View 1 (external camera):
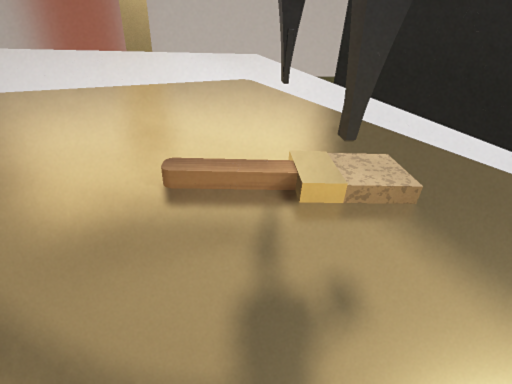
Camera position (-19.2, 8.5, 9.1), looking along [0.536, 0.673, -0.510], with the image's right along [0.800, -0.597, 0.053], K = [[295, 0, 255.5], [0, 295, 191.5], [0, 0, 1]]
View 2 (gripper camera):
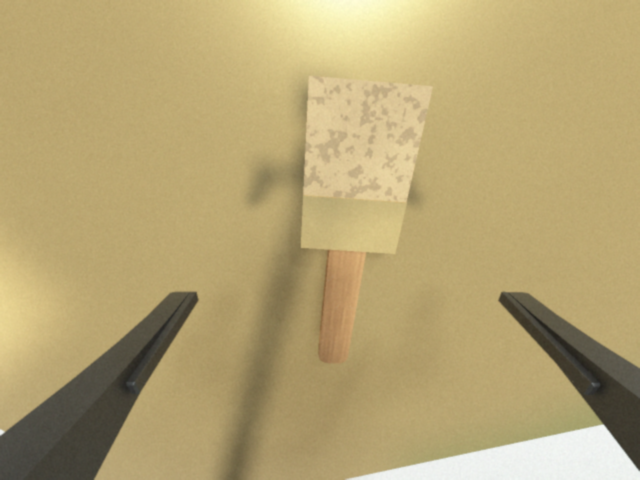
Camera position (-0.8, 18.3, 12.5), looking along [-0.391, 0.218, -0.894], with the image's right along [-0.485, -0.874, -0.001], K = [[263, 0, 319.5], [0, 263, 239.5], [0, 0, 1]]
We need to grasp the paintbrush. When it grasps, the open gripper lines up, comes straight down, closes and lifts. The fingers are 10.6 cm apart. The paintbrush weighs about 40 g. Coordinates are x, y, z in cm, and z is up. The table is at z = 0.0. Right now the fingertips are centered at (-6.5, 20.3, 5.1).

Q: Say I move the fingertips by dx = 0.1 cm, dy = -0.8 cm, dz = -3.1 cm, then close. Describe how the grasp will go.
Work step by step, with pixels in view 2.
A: Open fingertips: (240, 243) and (475, 243)
Their height above the table: 1.9 cm
Way in: clear.
Between the pads: nothing. They close 0.6 cm short of it.
Answer: The fingers miss it, and close on air.
